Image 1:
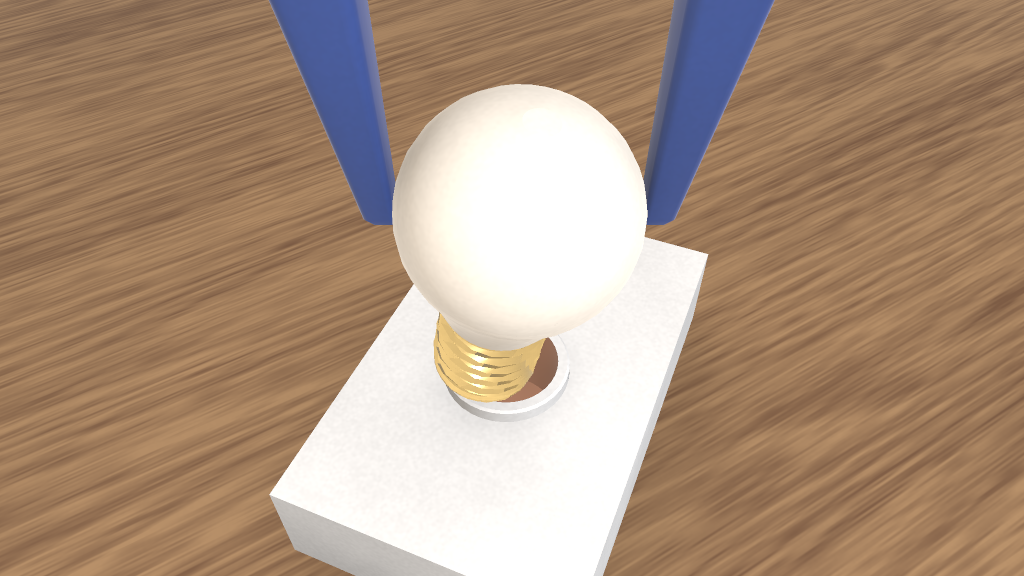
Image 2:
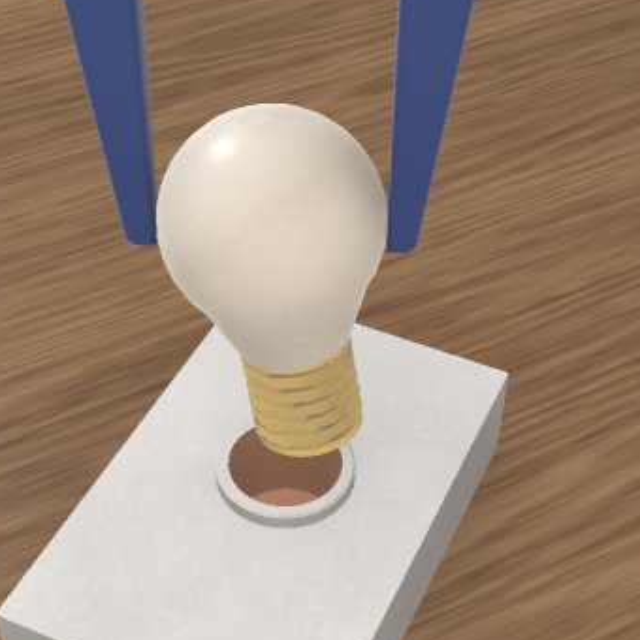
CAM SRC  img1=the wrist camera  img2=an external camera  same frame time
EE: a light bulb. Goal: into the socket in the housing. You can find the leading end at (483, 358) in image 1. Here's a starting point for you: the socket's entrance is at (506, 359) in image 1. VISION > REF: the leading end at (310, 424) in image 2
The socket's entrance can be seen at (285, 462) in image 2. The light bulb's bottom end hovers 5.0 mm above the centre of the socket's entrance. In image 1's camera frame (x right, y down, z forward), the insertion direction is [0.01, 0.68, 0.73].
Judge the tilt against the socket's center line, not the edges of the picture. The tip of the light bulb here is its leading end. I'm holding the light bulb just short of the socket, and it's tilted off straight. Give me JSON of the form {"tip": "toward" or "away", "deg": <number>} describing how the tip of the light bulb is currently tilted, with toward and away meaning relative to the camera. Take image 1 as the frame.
{"tip": "away", "deg": 8}

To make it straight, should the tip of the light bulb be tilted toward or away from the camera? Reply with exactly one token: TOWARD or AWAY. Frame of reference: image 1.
TOWARD

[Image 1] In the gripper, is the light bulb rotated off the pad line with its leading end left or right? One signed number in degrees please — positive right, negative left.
-9

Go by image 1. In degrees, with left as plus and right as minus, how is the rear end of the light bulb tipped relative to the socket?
-9°

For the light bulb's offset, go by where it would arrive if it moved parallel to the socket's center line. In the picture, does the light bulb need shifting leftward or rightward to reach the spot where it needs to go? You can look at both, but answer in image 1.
It needs shifting rightward.

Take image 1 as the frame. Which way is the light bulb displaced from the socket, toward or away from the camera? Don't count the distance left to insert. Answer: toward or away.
toward

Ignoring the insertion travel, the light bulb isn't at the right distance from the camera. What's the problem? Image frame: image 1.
It's too close to the camera.
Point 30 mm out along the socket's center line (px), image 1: (504, 230)
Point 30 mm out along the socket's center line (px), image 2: (284, 320)
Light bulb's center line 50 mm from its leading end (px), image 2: (256, 134)
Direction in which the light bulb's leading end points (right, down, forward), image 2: [0.13, 0.80, 0.59]
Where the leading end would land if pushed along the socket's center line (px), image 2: (310, 445)
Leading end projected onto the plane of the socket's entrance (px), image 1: (484, 376)

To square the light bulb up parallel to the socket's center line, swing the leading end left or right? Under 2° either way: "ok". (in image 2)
Left

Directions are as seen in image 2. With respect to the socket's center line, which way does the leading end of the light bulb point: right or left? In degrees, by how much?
Right, 9°
